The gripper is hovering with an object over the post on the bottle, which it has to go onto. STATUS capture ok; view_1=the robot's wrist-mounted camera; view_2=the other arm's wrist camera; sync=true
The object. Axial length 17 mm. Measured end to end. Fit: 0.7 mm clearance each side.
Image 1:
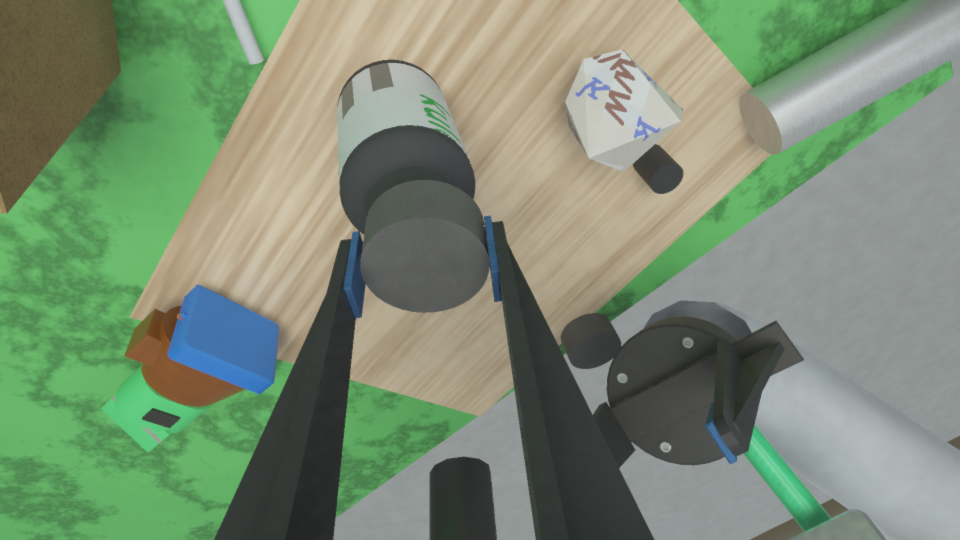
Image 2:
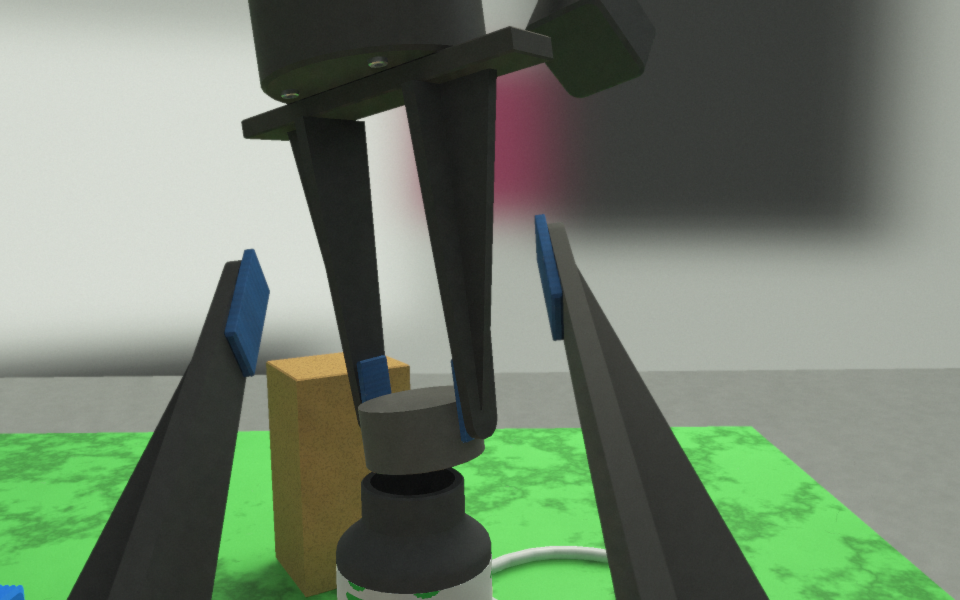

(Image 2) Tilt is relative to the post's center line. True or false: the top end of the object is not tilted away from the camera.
False
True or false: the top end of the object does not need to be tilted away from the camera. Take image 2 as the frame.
True
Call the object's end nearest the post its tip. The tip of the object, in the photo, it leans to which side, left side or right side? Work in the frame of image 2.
right
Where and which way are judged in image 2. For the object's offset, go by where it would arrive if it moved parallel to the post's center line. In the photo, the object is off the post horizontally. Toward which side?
The right side
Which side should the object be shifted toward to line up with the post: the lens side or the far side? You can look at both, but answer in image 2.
the lens side
